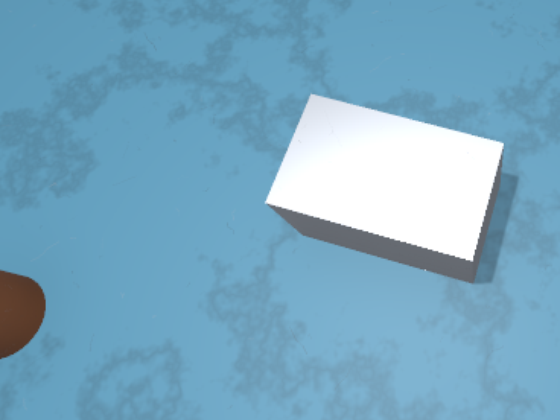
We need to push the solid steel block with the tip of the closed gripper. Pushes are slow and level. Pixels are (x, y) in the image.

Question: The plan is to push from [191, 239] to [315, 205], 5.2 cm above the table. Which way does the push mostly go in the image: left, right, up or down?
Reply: right

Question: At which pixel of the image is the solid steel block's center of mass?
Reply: [395, 192]

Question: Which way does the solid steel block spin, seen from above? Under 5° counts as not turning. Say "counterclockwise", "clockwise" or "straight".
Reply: straight
